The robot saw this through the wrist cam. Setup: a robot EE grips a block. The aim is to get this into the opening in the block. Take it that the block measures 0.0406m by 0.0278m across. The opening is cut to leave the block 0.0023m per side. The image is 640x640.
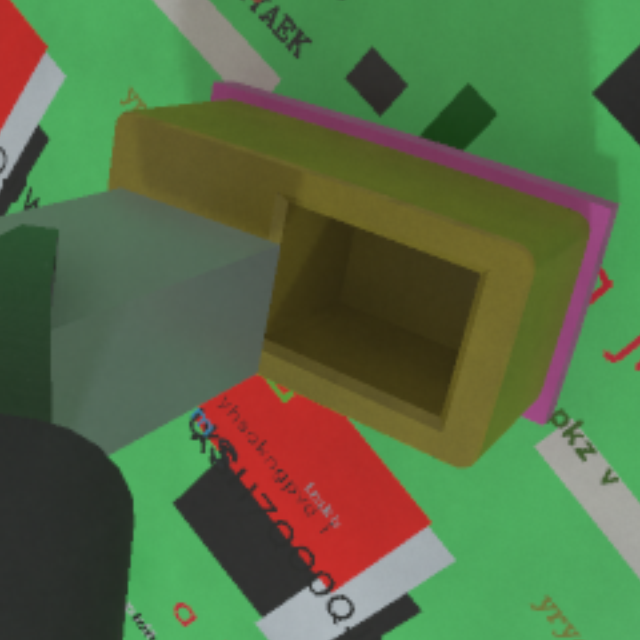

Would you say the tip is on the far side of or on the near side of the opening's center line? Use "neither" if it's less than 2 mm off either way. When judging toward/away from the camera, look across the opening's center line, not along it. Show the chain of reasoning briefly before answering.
Tip at (188, 277), opening at (359, 310)
Gap along the axis ≈ 17.2 mm
Pushed straight in, it lands at (236, 261)
Its miss has a component of 94.8 px to the far side
Scale that way ≈ 3.83 px/mm
Offset = 94.8 / 3.83 = 24.8 mm
=> Far side
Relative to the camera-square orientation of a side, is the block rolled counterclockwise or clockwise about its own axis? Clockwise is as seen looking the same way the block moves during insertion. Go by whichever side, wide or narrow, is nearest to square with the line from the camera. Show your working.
Across its tip, its midline runs from (179, 338) to (197, 214)
Square to the camera, that would run from (211, 340) to (165, 214)
So it's rolled about 35° clockwise
=> Clockwise
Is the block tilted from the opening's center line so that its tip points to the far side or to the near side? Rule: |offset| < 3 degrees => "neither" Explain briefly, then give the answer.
Tip at (188, 277)
30 mm back along its center line: (90, 314)
If it were straight, that would be at (86, 313)
The difference has a component of 3.0 px to the near side
At about 3.67 px/mm, that's 3.0 / 3.67 = 0.8 mm
Its tail end leans asin(0.8 / 30) = 2° that way, so its tip points to the far side
=> neither
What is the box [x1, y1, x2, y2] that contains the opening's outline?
[257, 203, 476, 420]
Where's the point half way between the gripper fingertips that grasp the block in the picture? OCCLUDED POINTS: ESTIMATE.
(34, 329)
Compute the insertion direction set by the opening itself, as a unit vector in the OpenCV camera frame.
[0.55, -0.25, 0.80]
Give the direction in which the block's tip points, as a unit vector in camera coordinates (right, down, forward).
[0.52, -0.26, 0.81]
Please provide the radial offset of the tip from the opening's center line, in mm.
31.6
